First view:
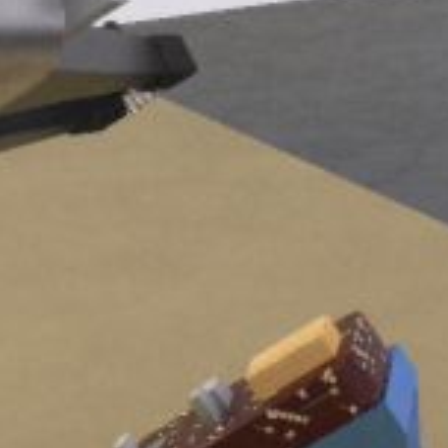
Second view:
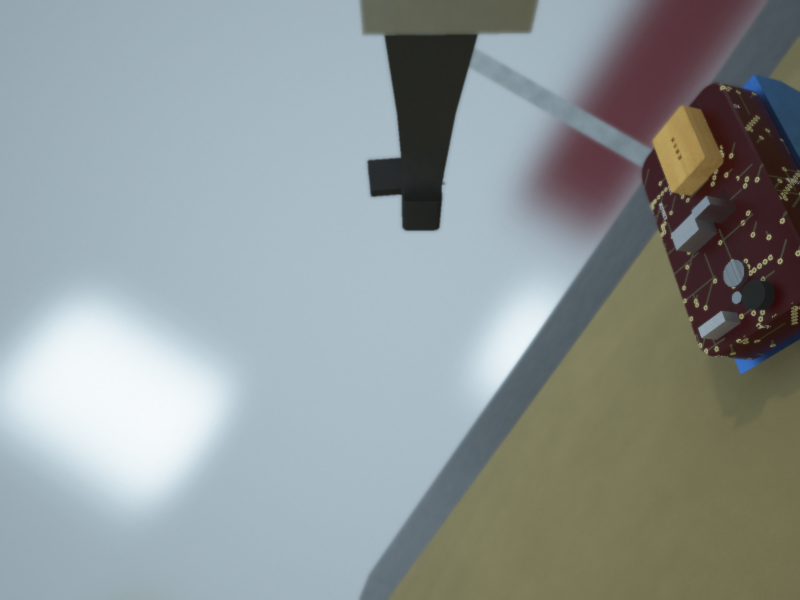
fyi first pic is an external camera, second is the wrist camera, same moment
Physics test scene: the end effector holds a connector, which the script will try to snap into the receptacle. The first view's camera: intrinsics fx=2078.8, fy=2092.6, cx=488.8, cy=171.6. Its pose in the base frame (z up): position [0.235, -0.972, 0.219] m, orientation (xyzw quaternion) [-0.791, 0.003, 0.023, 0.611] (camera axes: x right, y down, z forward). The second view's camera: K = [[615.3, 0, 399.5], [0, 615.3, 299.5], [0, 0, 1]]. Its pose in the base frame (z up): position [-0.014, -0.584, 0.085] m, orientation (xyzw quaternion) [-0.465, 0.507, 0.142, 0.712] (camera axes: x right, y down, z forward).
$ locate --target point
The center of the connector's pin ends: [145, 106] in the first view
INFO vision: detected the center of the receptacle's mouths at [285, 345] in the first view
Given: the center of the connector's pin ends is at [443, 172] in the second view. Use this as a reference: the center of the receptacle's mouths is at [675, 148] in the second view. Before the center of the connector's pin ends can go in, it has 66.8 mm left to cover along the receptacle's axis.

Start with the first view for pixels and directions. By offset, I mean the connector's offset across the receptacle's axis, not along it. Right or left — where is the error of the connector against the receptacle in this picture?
Right
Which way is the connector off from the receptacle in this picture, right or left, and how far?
Right, 4.7 mm
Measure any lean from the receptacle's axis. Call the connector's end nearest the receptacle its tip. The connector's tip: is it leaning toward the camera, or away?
toward
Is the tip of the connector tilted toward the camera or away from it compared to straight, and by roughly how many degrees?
Toward the camera, 16°
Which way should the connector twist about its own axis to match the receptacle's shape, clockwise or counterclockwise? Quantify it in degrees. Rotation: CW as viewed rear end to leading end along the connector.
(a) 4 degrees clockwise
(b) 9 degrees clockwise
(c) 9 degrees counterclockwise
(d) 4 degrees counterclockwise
c
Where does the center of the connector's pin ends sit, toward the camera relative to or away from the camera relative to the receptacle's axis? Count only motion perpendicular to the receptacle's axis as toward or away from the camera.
Away
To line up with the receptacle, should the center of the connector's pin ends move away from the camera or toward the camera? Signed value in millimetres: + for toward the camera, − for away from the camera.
23.6
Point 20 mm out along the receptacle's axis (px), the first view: [241, 280]
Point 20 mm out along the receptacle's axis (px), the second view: [618, 137]
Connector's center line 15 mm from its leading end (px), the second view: [394, 176]
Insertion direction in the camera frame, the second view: [0.96, 0.11, 0.25]
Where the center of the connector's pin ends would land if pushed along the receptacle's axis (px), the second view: [632, 205]
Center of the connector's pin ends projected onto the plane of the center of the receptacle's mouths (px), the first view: [290, 318]
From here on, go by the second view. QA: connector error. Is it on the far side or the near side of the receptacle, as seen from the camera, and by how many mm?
Far side, 14.1 mm
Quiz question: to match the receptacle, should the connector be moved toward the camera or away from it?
Toward it
